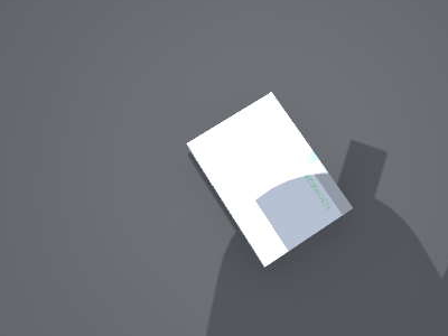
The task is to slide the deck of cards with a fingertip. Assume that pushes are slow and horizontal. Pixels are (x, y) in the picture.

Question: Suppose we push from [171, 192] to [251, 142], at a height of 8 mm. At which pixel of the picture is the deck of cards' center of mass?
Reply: [268, 178]

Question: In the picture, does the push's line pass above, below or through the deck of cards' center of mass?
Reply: Above it

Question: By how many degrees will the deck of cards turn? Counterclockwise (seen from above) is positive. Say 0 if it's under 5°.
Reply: -39
